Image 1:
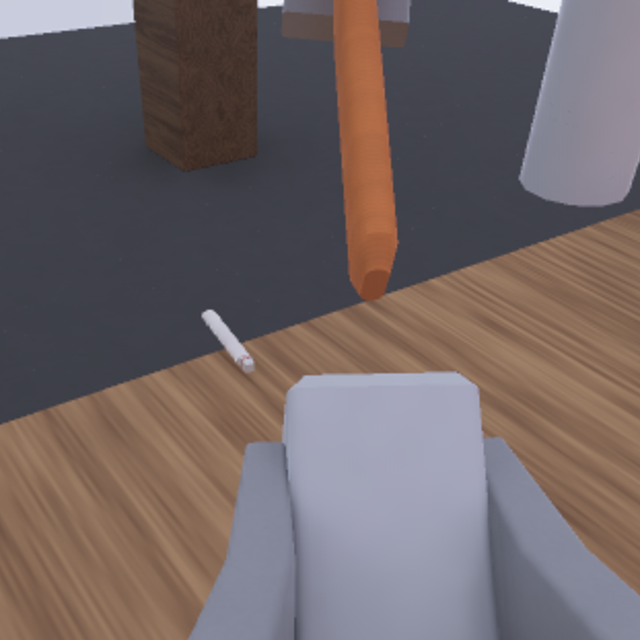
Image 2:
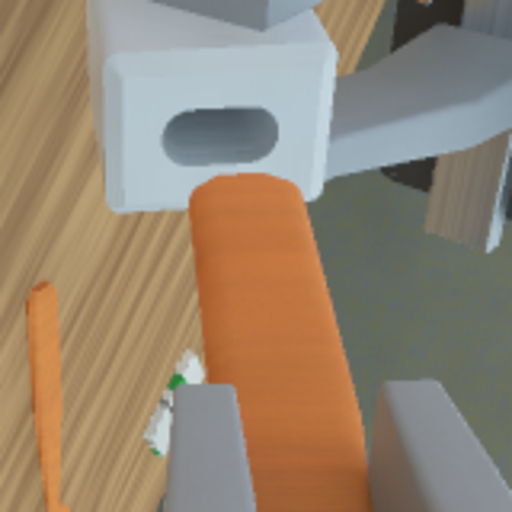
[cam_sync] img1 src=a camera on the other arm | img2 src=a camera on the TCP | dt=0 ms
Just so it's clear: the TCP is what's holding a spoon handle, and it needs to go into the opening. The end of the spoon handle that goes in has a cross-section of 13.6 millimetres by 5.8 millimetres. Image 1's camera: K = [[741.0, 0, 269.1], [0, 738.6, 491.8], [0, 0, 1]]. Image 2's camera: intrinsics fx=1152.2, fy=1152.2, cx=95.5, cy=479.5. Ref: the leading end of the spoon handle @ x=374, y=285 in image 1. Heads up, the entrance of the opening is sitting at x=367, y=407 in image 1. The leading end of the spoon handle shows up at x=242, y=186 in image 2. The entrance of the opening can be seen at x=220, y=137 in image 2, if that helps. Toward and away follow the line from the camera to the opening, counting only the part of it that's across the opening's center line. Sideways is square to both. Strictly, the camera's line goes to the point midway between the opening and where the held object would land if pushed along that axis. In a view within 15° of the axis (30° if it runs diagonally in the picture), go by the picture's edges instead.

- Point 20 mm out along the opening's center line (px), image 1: x=360, y=273
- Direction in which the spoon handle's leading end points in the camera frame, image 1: [0.03, 0.96, -0.27]
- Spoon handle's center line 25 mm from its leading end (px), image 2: x=263, y=299
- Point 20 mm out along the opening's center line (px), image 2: x=244, y=208
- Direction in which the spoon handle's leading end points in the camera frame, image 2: [0.01, -0.66, 0.75]
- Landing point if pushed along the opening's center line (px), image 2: x=220, y=123
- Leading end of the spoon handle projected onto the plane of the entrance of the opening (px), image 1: x=381, y=406

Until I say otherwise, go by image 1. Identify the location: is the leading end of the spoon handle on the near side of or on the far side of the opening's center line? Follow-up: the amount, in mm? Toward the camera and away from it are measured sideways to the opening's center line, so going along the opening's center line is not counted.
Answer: 0.4 mm to the far side

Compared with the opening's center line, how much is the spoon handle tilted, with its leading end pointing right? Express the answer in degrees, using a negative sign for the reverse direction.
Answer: 1

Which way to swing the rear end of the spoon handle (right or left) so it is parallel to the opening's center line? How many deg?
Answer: 1° right

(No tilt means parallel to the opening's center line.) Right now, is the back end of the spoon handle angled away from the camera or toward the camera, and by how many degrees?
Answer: Away from the camera, 4 degrees

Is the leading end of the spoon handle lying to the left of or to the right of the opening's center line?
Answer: Right

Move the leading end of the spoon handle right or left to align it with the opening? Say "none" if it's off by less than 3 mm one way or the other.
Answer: none

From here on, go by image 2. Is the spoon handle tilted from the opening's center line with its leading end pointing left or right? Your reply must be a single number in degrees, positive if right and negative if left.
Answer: 4

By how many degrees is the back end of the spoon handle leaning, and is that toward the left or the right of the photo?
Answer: 4°, toward the left.

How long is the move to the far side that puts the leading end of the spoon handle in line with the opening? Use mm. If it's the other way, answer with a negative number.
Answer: 1.8

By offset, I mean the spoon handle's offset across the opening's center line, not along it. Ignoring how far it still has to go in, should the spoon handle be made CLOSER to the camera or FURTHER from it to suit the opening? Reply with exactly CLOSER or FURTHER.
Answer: FURTHER
